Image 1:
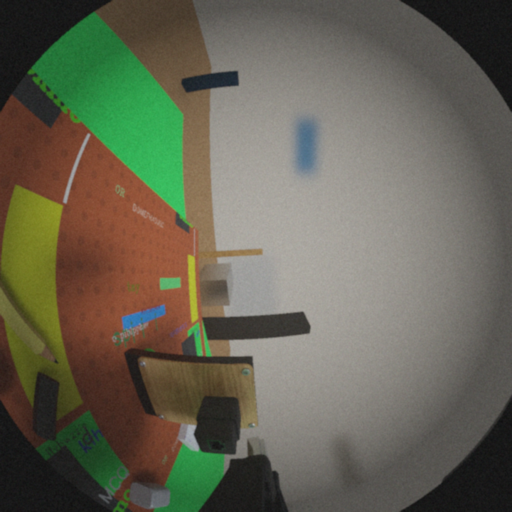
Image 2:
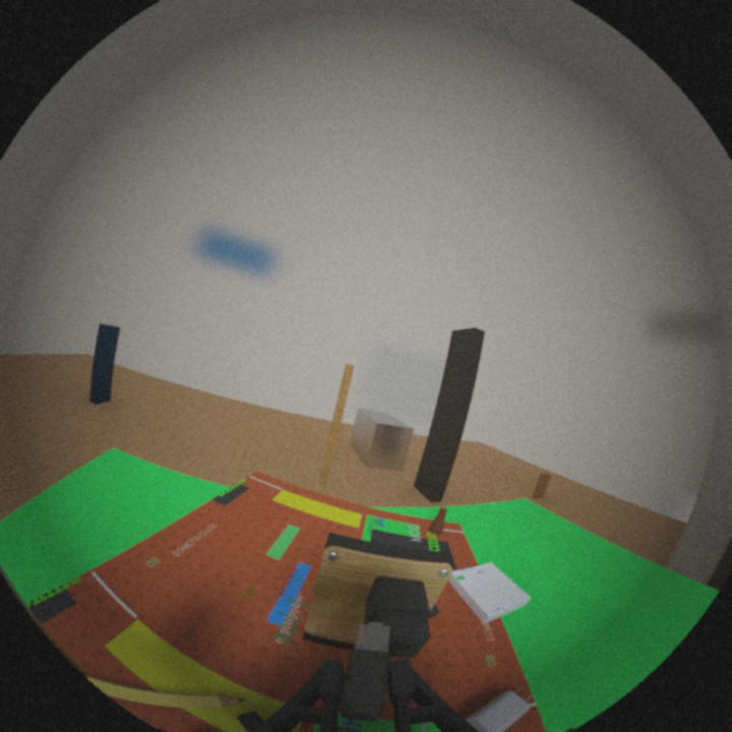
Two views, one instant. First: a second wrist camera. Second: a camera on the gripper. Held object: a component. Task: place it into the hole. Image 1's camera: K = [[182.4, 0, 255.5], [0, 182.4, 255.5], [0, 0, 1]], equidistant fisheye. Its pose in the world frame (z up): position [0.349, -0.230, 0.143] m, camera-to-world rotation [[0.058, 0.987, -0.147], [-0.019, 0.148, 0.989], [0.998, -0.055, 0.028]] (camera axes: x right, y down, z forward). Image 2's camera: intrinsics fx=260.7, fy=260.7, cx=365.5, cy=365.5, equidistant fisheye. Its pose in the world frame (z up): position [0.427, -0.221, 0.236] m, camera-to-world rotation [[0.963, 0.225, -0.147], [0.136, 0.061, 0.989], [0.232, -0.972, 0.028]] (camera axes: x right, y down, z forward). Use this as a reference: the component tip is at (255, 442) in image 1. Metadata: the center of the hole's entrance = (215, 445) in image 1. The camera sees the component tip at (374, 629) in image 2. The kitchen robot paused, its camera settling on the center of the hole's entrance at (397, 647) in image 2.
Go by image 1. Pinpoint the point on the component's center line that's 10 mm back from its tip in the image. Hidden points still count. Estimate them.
(256, 454)

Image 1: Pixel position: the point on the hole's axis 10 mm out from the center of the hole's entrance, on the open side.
(213, 456)

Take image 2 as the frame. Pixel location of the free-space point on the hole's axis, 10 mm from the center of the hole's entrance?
(398, 662)

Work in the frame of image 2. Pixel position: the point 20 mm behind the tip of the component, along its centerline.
(368, 666)

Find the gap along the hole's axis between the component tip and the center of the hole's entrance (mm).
8.8 mm

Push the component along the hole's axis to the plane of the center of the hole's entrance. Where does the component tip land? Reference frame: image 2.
(375, 614)

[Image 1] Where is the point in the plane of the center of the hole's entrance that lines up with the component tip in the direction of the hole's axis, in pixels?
(255, 432)

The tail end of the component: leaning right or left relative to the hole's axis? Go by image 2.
Left

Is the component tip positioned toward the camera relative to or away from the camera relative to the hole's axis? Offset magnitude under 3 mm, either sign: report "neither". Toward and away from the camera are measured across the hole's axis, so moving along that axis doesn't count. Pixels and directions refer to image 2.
Toward

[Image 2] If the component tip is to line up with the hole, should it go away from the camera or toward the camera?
Away

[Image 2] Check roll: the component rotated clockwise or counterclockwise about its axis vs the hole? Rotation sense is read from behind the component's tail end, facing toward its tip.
Counterclockwise

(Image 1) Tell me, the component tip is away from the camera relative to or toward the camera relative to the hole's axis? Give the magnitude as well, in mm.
Toward, 22.3 mm

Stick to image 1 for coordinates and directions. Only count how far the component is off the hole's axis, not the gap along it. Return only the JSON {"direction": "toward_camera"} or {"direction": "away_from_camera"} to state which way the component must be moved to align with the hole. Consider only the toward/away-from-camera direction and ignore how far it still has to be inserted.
{"direction": "away_from_camera"}

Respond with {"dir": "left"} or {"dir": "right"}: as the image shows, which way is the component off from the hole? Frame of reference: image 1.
{"dir": "right"}

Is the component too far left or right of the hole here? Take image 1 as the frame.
right
